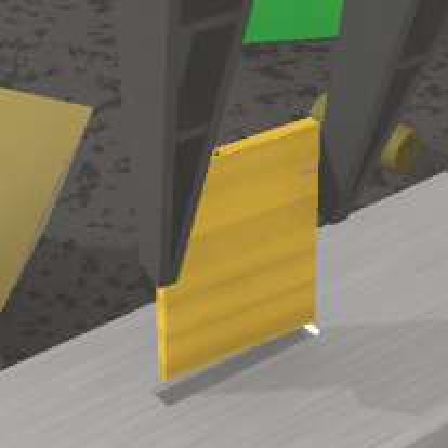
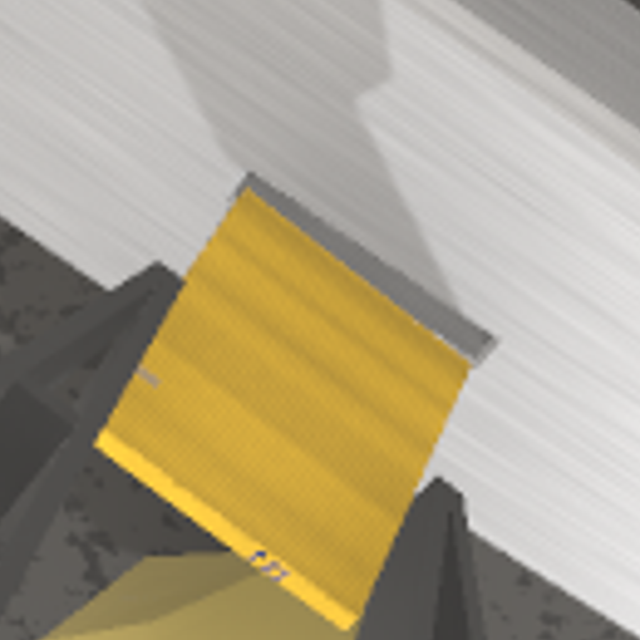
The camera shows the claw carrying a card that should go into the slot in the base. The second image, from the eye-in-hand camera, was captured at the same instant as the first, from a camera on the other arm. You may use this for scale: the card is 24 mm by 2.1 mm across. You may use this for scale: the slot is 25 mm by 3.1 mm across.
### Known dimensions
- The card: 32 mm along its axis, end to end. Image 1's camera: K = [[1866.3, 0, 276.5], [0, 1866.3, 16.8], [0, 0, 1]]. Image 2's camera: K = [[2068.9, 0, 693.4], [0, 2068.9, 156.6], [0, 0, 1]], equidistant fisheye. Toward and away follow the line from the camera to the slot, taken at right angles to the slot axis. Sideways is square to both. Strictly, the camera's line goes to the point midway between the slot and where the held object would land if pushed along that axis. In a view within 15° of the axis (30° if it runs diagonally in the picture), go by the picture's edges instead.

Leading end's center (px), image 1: (238, 347)
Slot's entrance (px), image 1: (237, 360)
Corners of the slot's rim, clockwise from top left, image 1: (156, 390), (301, 320), (315, 331), (169, 402)
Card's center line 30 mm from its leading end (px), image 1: (238, 158)
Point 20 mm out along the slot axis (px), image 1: (239, 240)
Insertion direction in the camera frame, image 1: [-0.02, 0.88, 0.48]
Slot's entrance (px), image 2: (360, 269)
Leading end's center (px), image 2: (354, 283)
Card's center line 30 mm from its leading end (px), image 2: (227, 510)
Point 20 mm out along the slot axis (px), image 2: (289, 407)
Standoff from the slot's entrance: 2 mm
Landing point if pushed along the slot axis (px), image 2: (361, 268)
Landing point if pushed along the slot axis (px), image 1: (238, 360)
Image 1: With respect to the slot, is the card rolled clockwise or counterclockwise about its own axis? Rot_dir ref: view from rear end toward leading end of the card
Clockwise
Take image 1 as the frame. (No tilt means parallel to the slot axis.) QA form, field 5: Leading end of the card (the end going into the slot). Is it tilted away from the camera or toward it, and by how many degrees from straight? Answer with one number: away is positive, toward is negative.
-2°
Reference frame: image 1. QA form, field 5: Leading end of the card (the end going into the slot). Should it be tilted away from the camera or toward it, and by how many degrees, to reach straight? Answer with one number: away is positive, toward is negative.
2°
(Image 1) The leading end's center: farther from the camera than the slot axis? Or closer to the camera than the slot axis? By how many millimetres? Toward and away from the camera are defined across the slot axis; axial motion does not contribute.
0 mm
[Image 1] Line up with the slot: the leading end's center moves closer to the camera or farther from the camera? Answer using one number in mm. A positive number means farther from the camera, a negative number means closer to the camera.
0
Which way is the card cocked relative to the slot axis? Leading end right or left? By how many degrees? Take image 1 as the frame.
Right, 1°
